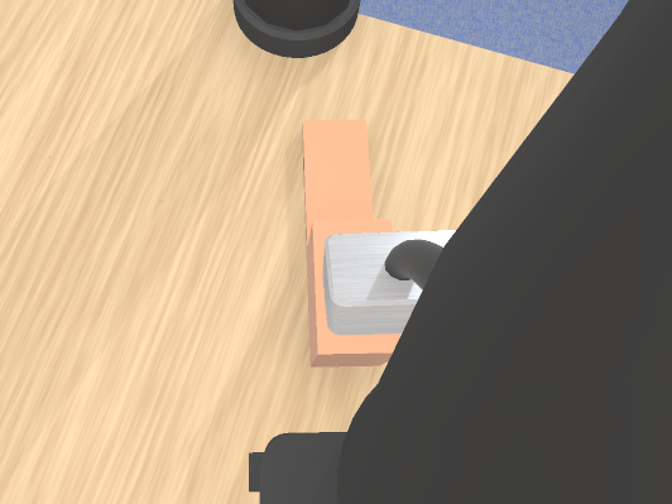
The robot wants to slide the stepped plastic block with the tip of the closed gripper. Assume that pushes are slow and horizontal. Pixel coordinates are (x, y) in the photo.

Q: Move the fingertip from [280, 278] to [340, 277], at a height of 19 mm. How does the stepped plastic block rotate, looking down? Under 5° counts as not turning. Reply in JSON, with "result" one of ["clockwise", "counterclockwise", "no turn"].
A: {"result": "no turn"}
